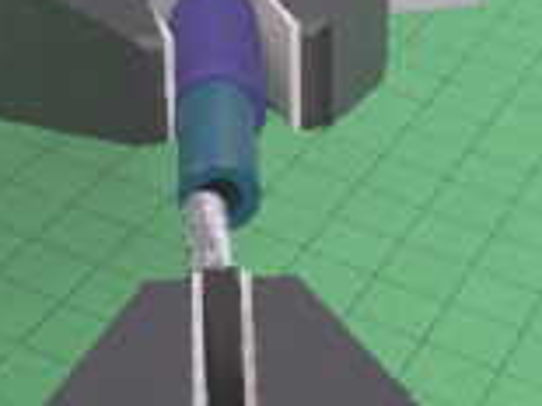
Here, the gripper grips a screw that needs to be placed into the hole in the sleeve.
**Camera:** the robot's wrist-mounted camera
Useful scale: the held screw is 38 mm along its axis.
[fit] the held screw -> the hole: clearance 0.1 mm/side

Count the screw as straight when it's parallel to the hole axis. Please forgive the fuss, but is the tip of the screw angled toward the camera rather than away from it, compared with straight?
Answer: No
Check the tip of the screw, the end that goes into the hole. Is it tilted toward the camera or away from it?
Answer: Away from it
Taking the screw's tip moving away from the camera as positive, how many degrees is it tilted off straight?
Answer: 7.1°
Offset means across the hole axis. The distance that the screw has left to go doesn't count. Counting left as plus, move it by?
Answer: -1.8 mm
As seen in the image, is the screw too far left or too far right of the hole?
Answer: Too far left
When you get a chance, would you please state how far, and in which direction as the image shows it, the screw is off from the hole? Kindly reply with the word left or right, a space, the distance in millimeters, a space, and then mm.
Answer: left 1.8 mm
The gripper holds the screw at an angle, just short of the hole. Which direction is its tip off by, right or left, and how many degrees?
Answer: Left, 2.9 degrees
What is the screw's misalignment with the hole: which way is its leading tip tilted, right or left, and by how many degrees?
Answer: Left, 2.9 degrees
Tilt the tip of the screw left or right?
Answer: Right
